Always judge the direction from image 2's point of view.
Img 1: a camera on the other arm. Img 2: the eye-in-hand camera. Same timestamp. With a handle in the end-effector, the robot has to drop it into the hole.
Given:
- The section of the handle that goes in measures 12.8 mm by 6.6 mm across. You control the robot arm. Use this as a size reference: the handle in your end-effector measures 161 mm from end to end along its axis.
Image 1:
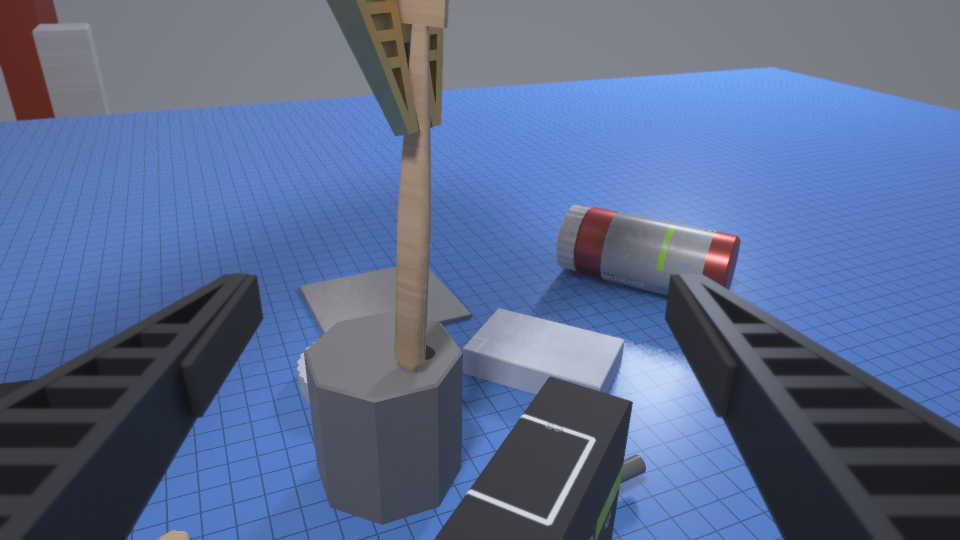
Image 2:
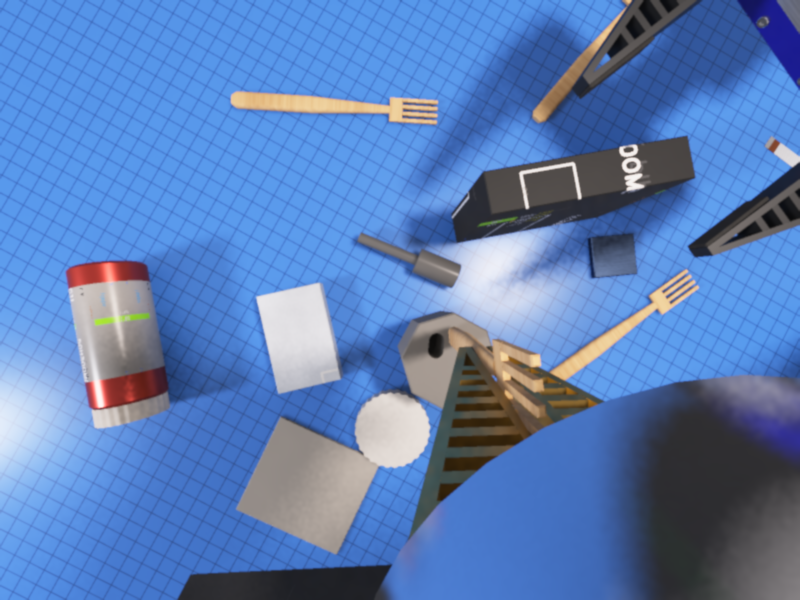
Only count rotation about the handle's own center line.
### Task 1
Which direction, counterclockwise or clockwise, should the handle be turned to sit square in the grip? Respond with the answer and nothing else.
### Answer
clockwise

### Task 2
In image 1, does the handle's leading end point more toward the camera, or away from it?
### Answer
away

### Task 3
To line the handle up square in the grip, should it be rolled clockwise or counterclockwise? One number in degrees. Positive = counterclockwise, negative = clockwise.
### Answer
-5
